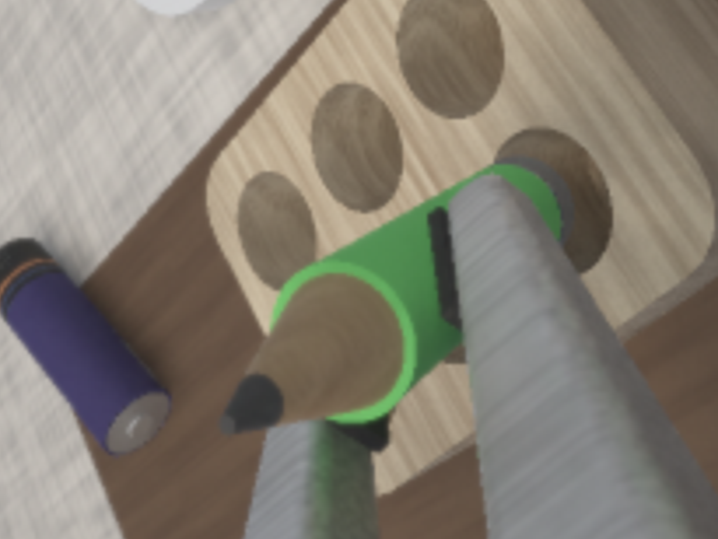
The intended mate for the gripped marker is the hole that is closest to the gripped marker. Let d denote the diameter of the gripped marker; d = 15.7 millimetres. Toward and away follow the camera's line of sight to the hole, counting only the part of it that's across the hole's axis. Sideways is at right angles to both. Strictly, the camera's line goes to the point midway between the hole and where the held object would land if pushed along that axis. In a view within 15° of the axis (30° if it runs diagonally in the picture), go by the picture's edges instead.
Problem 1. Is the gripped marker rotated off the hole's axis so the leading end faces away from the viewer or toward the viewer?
away
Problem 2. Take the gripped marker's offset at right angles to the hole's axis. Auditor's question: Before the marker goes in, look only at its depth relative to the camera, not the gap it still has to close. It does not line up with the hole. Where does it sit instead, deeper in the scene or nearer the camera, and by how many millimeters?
Nearer the camera, 1.3 mm
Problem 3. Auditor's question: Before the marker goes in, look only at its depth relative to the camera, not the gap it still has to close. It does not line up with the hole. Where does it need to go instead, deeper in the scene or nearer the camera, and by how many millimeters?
Deeper in the scene, 1.3 mm
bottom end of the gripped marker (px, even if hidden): (524, 207)
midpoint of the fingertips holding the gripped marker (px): (404, 274)
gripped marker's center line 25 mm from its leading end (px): (470, 247)
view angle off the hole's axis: 39°
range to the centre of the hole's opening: 18.6 cm
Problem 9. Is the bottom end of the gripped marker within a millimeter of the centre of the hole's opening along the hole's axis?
no
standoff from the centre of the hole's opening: 7.3 mm
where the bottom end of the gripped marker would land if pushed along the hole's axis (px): (552, 197)
